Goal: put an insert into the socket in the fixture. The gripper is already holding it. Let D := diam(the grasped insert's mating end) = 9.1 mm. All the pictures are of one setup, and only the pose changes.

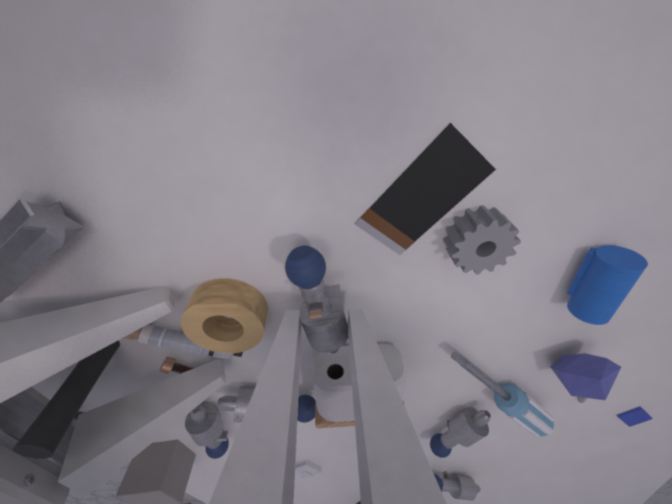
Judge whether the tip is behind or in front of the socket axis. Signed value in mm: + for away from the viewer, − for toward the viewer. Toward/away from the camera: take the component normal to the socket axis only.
1.8
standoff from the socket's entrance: 18.5 mm

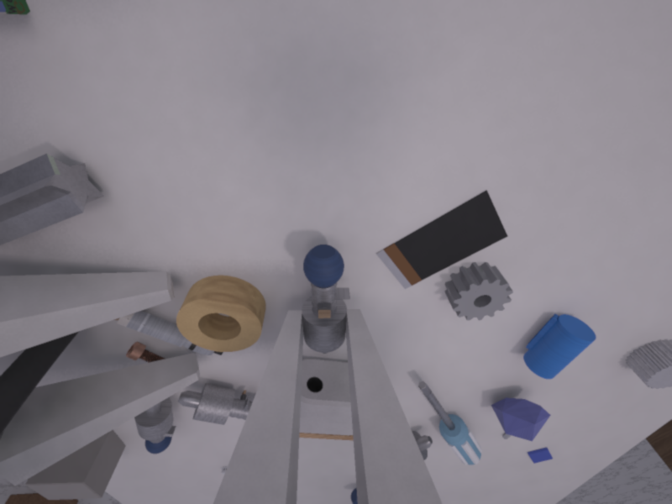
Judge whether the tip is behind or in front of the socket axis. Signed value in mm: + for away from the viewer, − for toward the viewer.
3.5
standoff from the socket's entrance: 29.0 mm

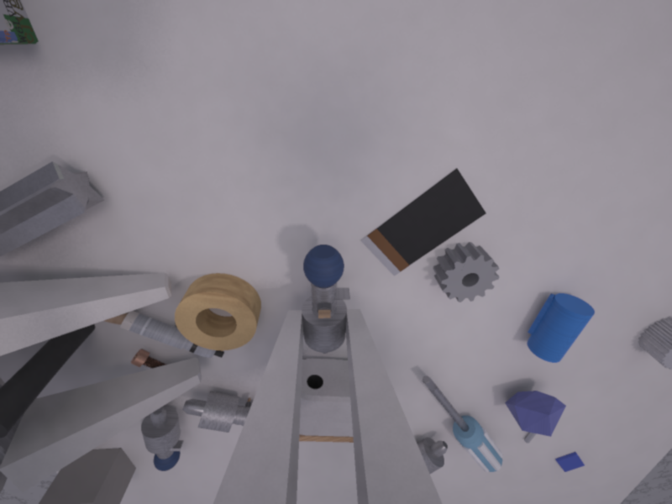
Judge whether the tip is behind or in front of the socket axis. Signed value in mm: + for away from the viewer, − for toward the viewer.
0.5
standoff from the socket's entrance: 27.6 mm
